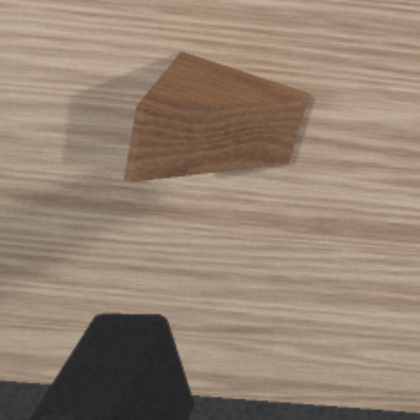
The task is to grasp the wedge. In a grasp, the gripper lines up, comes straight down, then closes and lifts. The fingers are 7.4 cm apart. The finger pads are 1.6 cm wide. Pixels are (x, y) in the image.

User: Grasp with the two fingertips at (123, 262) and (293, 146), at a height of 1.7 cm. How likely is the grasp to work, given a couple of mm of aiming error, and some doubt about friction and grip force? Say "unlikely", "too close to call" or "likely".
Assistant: unlikely
